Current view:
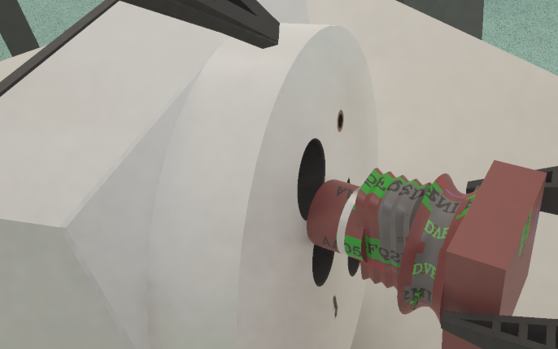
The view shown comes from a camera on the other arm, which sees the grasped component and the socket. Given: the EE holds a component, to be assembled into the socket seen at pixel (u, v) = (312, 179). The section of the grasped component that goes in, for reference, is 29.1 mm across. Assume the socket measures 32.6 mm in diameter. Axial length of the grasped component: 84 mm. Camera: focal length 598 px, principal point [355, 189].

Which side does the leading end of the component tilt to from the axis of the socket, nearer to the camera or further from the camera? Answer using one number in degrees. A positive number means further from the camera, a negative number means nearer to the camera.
8
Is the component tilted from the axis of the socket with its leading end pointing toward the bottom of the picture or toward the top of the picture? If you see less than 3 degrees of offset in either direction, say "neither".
Up
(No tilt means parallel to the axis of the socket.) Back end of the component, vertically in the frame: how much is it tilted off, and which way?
9°, down
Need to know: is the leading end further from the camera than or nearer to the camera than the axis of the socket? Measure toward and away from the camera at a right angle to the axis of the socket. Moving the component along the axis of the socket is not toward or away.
Further
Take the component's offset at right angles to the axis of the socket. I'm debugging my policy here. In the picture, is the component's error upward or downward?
Downward
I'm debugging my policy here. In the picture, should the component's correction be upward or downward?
Upward
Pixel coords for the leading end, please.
[323, 211]
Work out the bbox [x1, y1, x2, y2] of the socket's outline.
[298, 140, 324, 218]
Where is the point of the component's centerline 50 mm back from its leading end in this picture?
[433, 246]
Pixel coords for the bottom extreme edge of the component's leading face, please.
[315, 242]
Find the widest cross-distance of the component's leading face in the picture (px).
65 px
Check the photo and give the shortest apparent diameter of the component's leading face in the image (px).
27 px
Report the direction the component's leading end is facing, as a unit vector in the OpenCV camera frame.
[-0.89, -0.26, 0.38]
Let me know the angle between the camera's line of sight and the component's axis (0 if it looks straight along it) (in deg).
65 degrees
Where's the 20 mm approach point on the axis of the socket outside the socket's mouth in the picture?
[359, 184]
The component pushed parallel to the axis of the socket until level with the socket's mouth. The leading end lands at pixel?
[316, 210]
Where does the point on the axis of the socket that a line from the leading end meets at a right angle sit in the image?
[319, 180]
